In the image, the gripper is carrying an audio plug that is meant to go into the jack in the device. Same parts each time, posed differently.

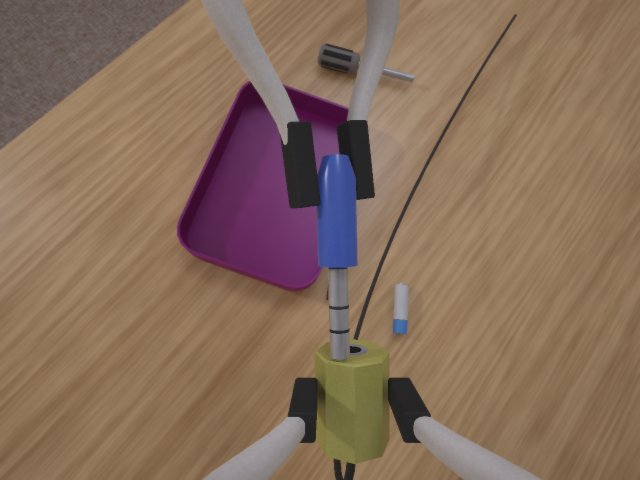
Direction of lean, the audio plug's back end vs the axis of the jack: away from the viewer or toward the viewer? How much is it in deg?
away, 1.8°
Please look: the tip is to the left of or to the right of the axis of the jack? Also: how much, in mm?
left, 3.9 mm

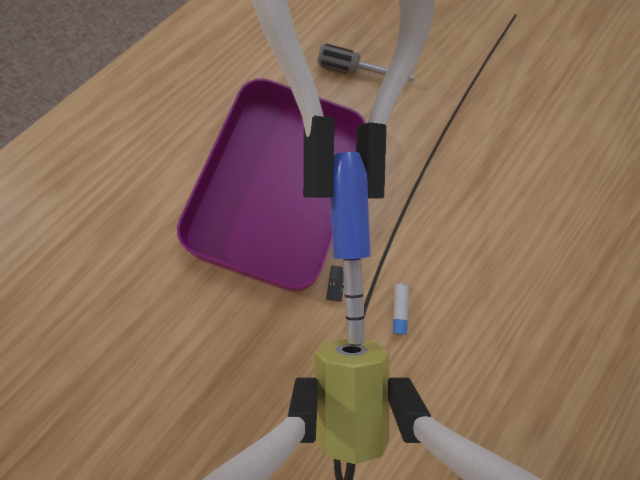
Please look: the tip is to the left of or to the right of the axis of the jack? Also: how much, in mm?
right, 1.5 mm

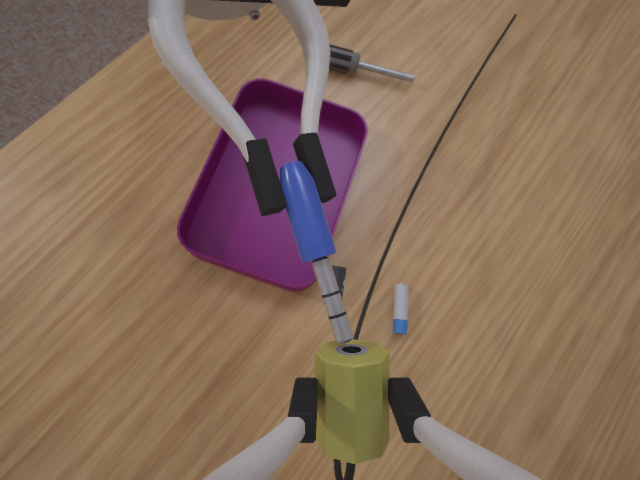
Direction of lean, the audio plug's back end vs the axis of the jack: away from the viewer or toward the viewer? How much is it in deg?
away, 6.6°
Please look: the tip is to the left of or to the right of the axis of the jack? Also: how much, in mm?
left, 2.1 mm
